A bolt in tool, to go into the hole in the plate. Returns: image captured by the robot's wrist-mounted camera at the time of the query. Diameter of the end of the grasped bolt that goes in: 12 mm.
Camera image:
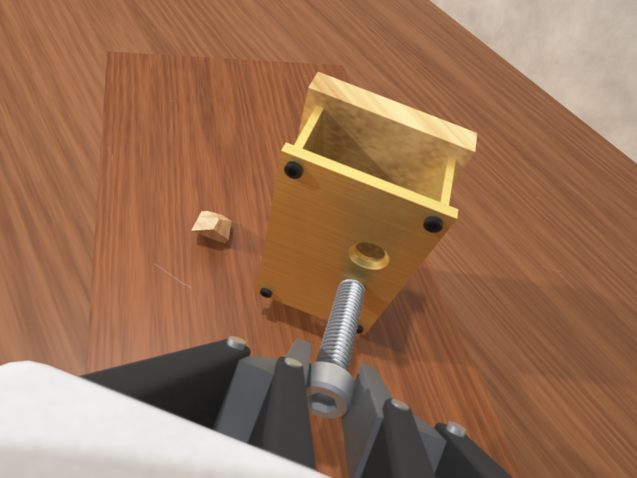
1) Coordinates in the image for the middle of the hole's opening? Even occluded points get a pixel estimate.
(368, 256)
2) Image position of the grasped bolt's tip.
(351, 289)
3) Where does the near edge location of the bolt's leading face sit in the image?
(354, 279)
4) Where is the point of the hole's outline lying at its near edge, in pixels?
(371, 247)
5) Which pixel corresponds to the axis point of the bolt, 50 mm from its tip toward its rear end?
(326, 385)
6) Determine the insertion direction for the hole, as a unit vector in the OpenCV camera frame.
[0.30, -0.74, 0.60]
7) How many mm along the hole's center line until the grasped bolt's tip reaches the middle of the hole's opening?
2 mm
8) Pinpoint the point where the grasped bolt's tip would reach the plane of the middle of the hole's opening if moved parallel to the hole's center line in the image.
(352, 285)
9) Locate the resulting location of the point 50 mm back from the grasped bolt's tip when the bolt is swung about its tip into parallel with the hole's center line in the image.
(317, 402)
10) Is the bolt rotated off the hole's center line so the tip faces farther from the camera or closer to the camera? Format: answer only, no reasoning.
Farther
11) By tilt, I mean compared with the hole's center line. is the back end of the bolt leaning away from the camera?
no
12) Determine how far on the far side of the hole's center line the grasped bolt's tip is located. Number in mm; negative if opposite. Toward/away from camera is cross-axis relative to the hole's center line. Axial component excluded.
24
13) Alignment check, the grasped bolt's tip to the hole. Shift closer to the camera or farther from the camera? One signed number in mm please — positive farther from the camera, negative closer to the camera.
-24
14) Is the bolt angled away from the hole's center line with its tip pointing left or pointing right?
Left
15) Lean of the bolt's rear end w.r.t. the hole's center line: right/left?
Right
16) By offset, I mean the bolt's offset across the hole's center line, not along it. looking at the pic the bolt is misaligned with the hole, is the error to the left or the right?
to the left
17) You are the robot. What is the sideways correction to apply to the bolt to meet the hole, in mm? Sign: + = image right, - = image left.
+3 mm
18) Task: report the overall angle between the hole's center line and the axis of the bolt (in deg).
16 deg
